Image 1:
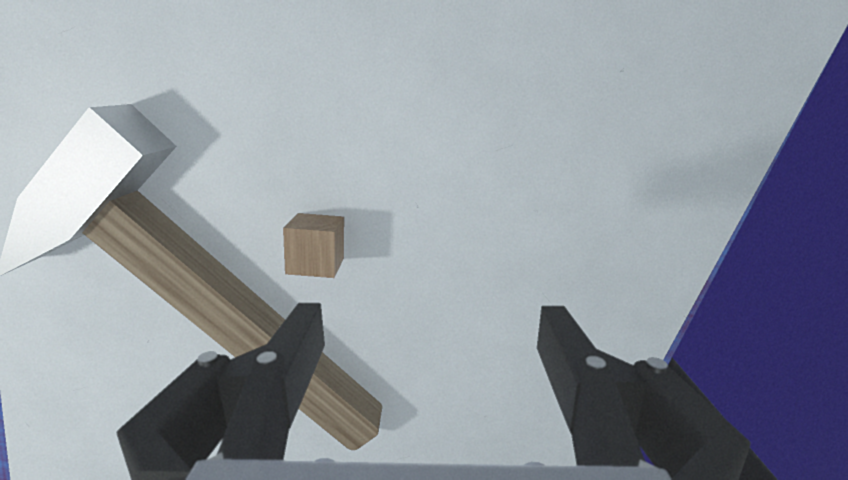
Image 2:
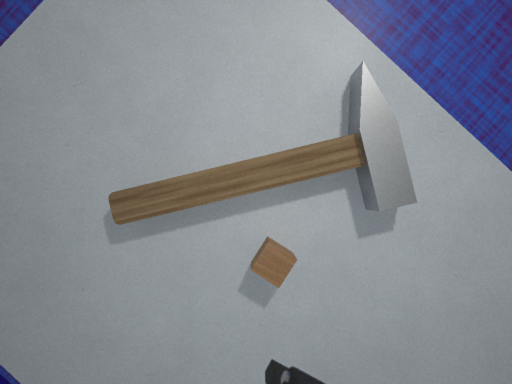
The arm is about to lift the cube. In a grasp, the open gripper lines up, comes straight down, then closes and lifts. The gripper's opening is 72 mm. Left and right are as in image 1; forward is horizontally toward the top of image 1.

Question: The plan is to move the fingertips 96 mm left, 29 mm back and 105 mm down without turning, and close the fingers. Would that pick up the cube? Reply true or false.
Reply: false

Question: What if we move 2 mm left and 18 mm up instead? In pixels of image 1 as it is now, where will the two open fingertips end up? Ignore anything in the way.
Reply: [303, 357] and [547, 361]

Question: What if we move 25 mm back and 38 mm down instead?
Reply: [348, 327] and [513, 329]

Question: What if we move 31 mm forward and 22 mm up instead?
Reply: [293, 269] and [569, 272]
